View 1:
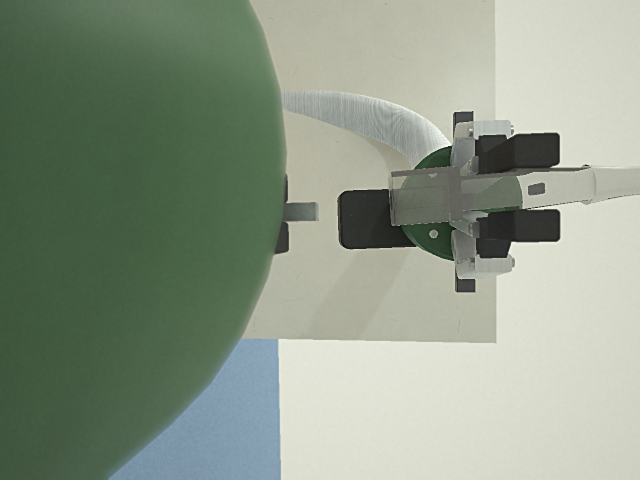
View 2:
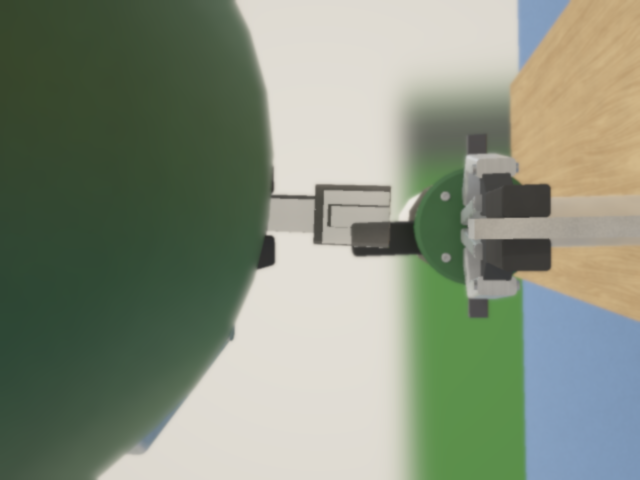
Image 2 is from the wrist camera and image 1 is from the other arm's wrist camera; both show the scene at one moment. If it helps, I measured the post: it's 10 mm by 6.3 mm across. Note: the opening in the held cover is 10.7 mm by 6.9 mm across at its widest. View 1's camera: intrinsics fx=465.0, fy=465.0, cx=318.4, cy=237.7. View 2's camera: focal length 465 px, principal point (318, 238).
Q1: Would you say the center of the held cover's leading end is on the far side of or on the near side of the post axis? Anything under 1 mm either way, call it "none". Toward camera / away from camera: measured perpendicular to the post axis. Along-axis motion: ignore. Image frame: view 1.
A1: far side
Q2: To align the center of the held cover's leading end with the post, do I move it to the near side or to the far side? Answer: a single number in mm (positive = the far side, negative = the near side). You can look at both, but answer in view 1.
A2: -7
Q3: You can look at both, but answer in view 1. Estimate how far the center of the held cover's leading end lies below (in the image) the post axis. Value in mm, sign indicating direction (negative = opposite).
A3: -4
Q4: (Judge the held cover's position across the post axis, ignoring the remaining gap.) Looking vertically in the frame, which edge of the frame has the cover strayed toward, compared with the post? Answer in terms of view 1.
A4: The top edge
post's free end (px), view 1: (317, 212)
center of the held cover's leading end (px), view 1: (391, 200)
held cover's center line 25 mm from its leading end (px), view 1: (463, 194)
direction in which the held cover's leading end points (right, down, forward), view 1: [-0.99, 0.07, 0.10]
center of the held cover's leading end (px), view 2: (389, 217)
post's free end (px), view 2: (471, 228)
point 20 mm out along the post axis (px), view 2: (406, 230)
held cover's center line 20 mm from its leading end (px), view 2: (325, 215)
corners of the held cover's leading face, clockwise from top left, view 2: (391, 185), (389, 247), (387, 245), (390, 191)
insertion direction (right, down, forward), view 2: [0.99, -0.02, -0.13]
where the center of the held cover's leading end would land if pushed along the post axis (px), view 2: (475, 216)
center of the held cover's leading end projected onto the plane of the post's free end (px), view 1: (318, 201)
